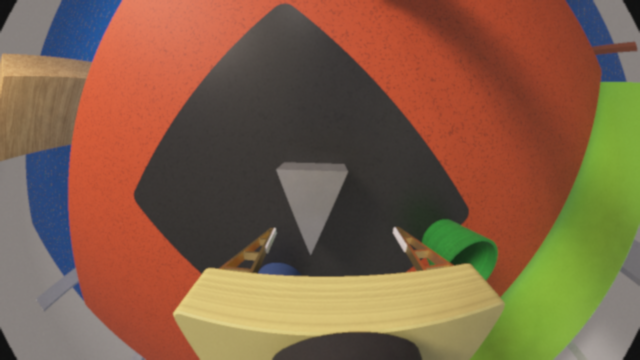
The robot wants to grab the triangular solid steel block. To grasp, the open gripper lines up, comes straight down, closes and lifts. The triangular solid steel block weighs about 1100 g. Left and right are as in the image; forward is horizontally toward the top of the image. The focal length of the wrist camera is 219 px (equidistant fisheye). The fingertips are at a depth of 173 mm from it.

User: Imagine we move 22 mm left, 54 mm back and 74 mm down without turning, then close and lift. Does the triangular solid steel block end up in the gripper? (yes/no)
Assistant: no
